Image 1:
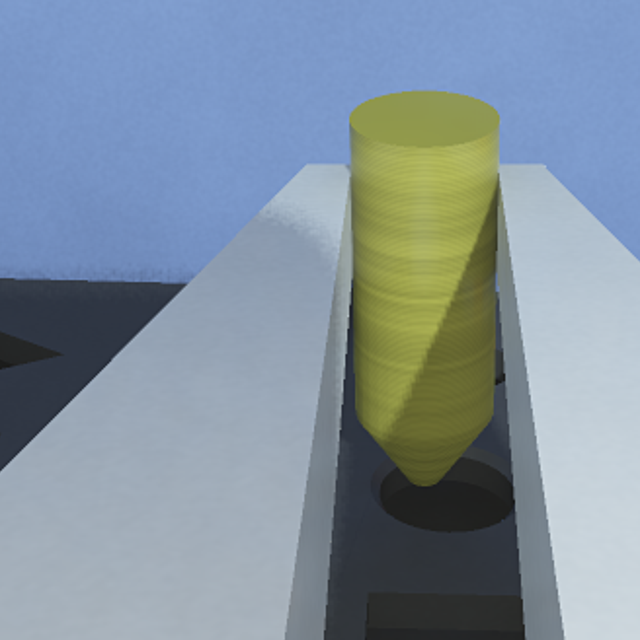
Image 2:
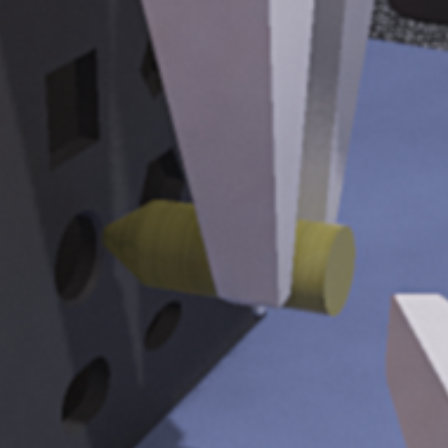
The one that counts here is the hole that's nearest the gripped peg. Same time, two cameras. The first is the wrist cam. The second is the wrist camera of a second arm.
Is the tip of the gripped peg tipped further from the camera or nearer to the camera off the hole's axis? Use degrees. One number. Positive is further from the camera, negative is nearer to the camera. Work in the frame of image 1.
2

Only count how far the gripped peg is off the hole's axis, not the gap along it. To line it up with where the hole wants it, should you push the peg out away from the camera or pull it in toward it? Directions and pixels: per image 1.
Push out

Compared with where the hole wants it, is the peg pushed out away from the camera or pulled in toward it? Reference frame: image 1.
Pulled in

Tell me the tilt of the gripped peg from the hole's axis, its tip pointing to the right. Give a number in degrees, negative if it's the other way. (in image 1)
2
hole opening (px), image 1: (447, 485)
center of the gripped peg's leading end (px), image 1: (424, 475)
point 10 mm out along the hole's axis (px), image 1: (451, 400)
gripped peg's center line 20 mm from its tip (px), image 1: (424, 298)
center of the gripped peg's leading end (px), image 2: (107, 236)
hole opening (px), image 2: (80, 258)
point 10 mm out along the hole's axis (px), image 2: (136, 270)
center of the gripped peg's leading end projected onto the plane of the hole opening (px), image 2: (87, 232)
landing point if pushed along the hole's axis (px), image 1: (423, 505)
